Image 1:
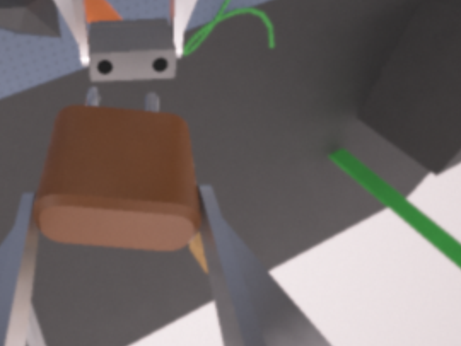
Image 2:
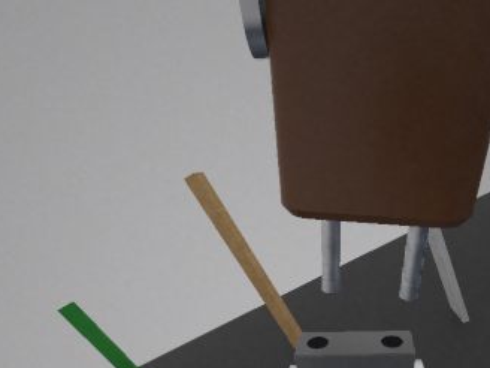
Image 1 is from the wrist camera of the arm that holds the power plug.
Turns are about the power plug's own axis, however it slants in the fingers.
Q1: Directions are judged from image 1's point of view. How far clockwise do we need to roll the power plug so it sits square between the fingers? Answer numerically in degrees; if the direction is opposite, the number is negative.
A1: -6
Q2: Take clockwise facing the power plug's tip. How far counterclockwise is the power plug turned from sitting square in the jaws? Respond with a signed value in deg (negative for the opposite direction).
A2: 6
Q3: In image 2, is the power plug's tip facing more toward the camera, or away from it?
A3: Away
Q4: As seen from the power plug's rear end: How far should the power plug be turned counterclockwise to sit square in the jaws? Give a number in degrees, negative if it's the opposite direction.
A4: 6
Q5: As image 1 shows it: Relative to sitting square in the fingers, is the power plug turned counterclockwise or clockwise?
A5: Clockwise
